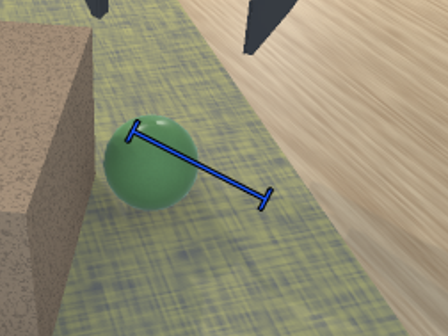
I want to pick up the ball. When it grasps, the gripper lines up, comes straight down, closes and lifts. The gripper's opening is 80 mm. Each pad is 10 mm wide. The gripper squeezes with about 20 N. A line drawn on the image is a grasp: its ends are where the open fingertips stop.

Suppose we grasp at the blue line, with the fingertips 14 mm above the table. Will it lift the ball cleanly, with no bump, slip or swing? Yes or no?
No
